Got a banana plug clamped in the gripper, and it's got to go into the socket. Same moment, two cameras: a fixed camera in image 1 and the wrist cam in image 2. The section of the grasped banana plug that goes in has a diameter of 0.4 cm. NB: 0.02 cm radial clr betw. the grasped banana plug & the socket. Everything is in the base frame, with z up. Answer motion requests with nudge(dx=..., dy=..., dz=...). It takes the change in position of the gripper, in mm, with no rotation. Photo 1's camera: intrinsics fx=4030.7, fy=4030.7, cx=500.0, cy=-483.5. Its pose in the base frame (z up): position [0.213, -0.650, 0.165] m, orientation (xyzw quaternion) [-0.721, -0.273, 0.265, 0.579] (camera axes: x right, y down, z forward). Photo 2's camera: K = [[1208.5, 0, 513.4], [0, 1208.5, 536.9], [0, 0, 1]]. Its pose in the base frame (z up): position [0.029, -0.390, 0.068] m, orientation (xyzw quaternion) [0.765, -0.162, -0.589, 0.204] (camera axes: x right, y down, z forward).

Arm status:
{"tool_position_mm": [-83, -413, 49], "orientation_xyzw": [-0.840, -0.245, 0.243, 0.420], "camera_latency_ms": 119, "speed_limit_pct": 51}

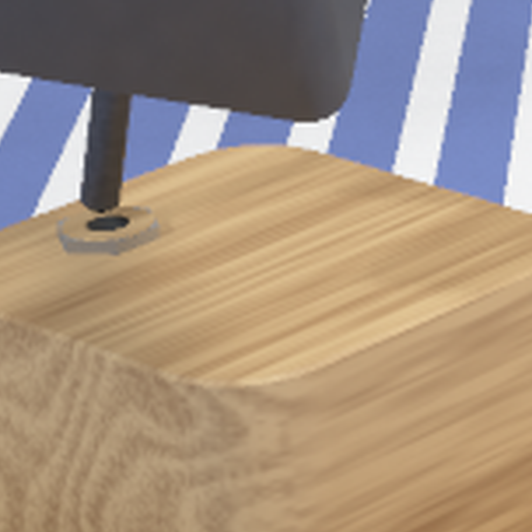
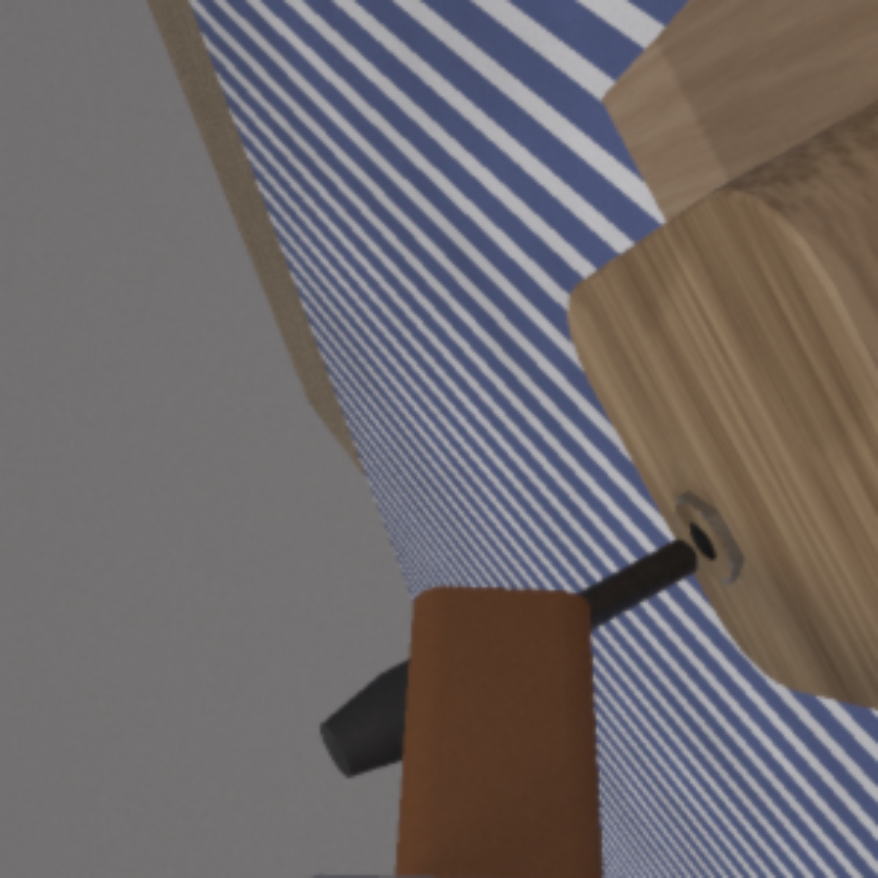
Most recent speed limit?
51%
